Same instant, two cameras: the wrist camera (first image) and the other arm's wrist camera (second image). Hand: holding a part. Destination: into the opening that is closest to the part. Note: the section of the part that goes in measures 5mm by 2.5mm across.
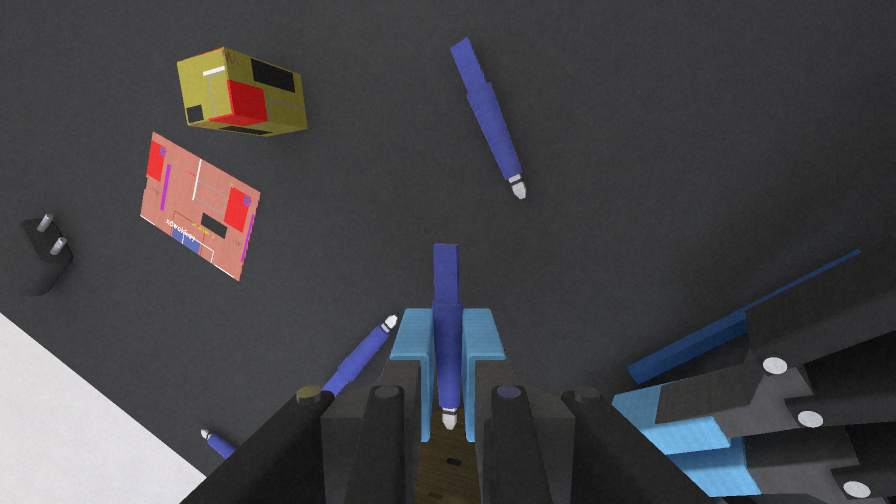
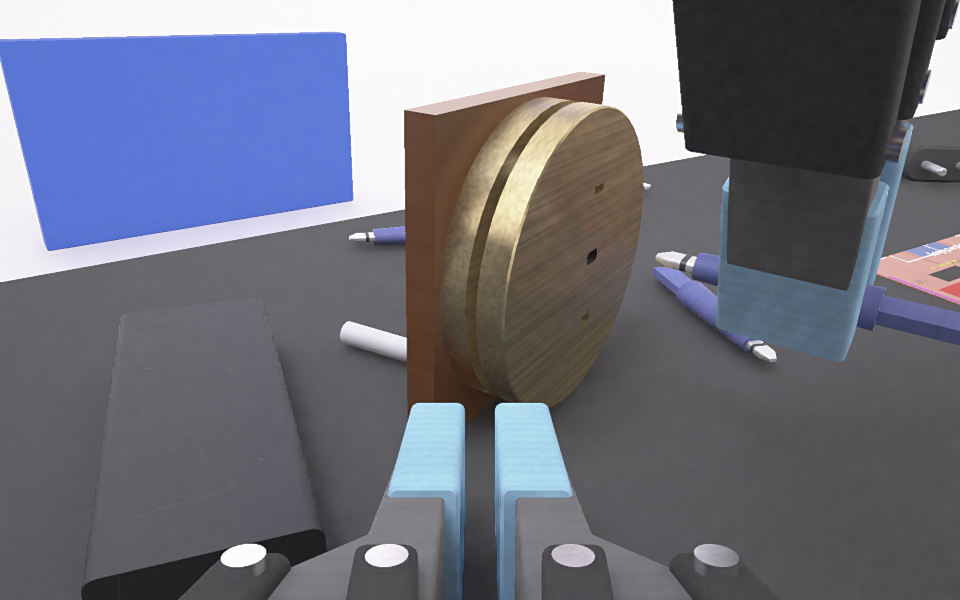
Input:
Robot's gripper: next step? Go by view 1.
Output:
Twist the part 4° clockwise, as seen from its back end. Move the part 0.12 cm right and 0.38 cm away from the camera. Then guide it straight in.
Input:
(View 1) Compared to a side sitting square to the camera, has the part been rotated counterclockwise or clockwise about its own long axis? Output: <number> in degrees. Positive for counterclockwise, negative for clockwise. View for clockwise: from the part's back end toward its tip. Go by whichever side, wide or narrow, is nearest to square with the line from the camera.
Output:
-18
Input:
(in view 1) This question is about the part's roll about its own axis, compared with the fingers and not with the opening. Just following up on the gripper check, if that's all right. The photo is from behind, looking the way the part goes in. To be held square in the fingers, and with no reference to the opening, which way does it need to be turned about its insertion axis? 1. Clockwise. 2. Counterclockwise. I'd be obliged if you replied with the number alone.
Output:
2
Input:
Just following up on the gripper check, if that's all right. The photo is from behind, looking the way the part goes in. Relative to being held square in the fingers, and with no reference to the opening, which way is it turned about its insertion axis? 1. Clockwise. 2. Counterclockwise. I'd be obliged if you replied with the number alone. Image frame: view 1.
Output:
1
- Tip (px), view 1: (450, 428)
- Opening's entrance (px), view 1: (454, 461)
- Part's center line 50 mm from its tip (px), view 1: (447, 287)
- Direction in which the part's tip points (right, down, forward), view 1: [0.02, 0.99, 0.16]
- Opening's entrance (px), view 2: (592, 256)
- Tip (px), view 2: (657, 256)
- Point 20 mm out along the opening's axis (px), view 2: (673, 277)
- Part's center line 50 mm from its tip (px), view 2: (908, 316)
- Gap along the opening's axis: 1.57 cm
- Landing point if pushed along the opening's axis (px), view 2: (593, 241)
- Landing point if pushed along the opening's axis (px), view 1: (450, 469)
